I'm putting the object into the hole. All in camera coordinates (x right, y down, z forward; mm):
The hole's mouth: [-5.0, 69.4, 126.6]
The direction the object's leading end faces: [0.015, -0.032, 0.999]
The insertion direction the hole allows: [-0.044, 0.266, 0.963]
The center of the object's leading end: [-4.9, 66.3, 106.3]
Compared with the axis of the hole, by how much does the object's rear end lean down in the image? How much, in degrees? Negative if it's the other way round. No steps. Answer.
17
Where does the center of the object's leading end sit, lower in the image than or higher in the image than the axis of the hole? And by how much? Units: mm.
2.4 mm lower
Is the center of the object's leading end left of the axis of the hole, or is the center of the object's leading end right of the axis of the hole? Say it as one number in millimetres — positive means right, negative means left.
-0.8
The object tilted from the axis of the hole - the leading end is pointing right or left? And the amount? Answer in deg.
3° right
